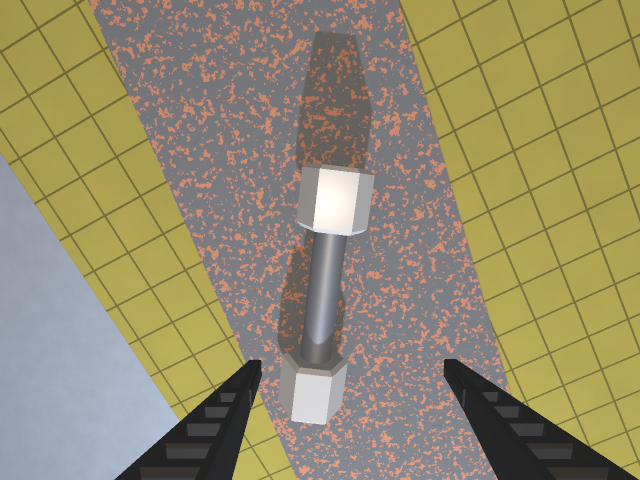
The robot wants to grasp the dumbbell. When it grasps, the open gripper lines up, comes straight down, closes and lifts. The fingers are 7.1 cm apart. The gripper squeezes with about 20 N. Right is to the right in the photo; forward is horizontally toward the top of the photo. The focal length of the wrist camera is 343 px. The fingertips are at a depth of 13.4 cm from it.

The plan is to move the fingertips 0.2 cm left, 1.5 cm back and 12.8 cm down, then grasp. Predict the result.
It's held firmly, and lifts cleanly.

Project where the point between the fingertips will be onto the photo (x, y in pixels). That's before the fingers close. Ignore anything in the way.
(335, 293)

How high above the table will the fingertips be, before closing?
1.7 cm
